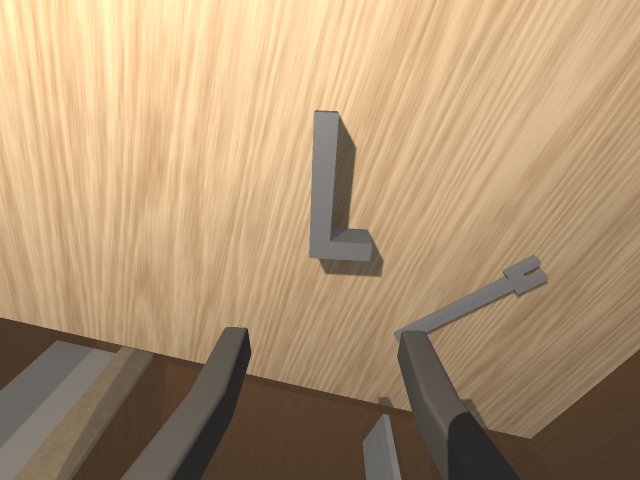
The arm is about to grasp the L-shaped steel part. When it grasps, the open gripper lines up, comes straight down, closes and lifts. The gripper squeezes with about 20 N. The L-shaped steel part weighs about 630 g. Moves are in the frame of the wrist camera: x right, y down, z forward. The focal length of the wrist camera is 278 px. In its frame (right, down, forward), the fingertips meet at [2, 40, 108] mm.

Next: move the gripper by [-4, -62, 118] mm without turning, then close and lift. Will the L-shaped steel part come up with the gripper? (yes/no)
no

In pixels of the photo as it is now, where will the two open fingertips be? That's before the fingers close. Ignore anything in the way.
[281, 213] and [353, 213]
